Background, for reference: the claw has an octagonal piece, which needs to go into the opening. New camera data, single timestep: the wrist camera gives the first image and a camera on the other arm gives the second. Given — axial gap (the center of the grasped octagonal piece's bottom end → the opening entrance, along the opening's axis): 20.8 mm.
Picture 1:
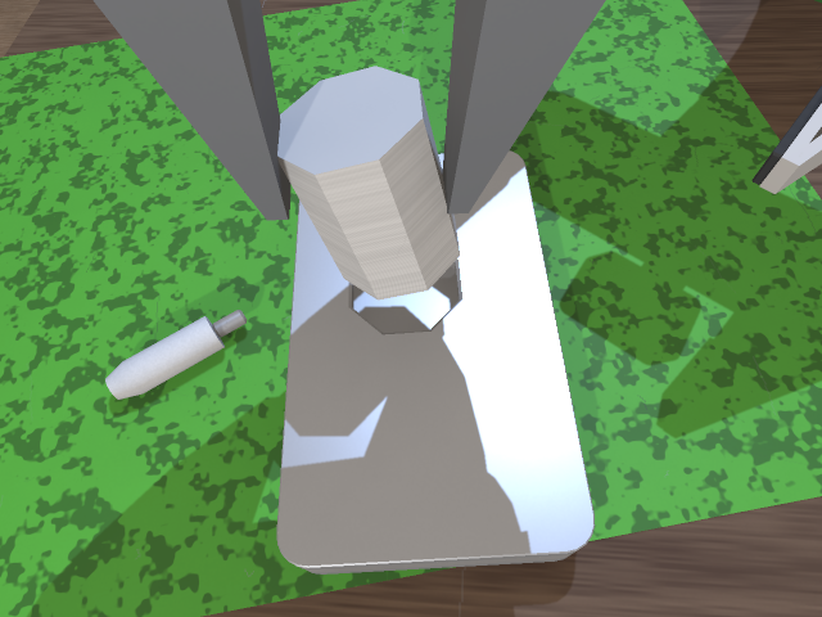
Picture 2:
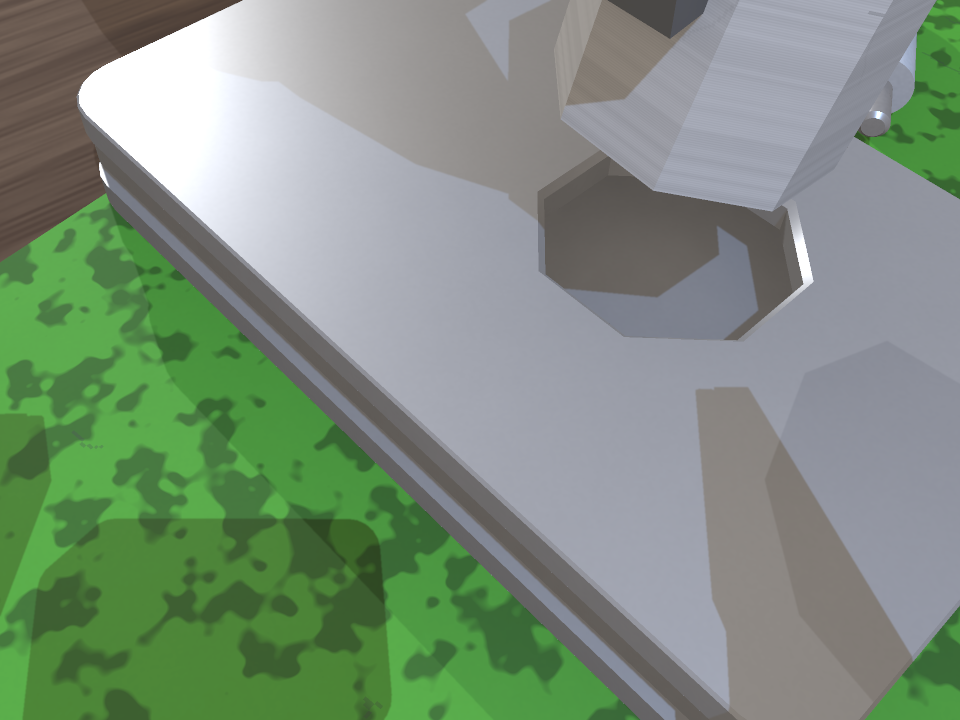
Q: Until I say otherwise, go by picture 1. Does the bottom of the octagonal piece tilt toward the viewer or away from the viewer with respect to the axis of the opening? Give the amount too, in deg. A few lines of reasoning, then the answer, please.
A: If it were straight, the octagonal piece would be seen about 36° from end-on
It's seen about 43° from end-on
Its back end leans 43 - 36 = 7° away from the viewer, so its bottom points toward the viewer
So: Toward, 7 degrees
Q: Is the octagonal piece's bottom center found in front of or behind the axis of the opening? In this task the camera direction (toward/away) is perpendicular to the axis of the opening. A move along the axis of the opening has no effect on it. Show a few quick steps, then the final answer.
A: Picture 1: bottom at (400, 248), opening at (404, 283)
Picture 2: bottom at (692, 108), opening at (671, 235)
Let g be the gap along the axis, d the offset away from picture 1's camera, and s the offset to the right in picture 1
s ≈ 0.0 mm
In picture 1 it looks 10.1 mm out along the axis: 0.54 g + 0.84 d = 10.1
In picture 2 it looks 15.3 mm out along the axis: 0.71 g - 0.31 d - 0.63 s = 15.3
Solving: g = 20.9 mm, d = -1.4 mm
So: In front
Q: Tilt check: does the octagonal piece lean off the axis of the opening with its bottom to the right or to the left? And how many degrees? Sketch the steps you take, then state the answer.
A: Bottom at (400, 248)
30 mm back along its center line: (369, 171)
If it were straight, that would be at (390, 176)
The difference has a component of 20.9 px to the left
At about 4.07 px/mm, that's 20.9 / 4.07 = 5.1 mm
Its back end leans asin(5.1 / 30) = 10° that way, so its bottom points to the right
So: Right, 10 degrees
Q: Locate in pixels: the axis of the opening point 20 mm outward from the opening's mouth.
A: (399, 246)
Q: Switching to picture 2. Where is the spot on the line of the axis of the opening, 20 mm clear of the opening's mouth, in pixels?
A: (699, 119)
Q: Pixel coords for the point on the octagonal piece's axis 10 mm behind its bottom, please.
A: (724, 37)
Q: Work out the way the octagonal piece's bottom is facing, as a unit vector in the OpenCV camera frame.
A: [-0.22, 0.64, 0.73]
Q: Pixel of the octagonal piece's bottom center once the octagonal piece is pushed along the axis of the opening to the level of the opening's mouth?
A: (663, 230)
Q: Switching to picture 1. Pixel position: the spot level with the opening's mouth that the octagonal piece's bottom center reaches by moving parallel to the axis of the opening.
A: (404, 286)
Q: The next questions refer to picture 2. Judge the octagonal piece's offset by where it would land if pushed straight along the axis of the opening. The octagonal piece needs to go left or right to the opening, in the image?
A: Right
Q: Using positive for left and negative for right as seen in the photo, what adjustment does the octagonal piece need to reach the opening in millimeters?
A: -1.2 mm
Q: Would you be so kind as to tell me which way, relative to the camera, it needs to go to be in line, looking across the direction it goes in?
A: Toward the camera
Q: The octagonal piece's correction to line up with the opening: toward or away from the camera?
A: Toward
